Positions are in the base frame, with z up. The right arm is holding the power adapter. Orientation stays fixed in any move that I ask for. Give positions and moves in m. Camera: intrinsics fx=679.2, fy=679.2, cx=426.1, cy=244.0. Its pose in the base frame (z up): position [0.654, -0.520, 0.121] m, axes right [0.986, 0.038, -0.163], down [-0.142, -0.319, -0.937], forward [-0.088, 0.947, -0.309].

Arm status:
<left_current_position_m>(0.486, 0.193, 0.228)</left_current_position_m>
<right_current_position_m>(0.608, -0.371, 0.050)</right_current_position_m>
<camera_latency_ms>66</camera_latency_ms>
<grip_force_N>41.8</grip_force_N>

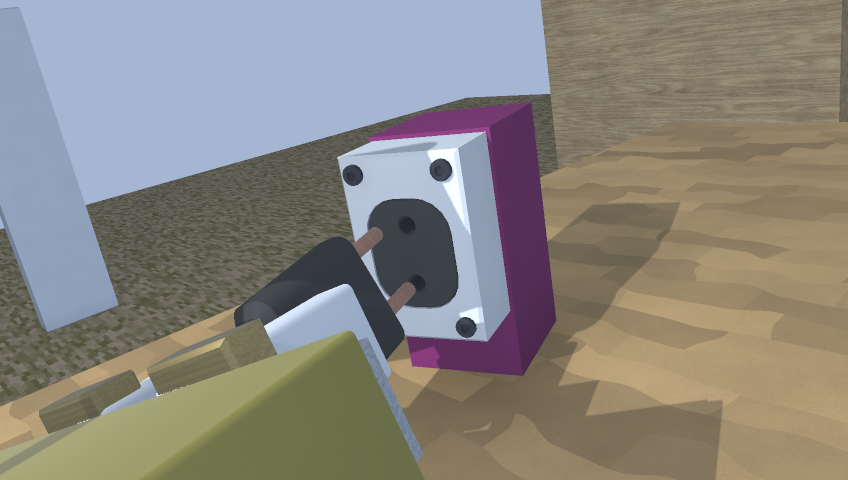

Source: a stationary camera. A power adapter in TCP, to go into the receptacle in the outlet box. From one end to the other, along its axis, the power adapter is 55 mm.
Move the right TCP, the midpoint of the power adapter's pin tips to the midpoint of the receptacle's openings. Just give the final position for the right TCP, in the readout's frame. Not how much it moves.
(0.612, -0.361, 0.047)
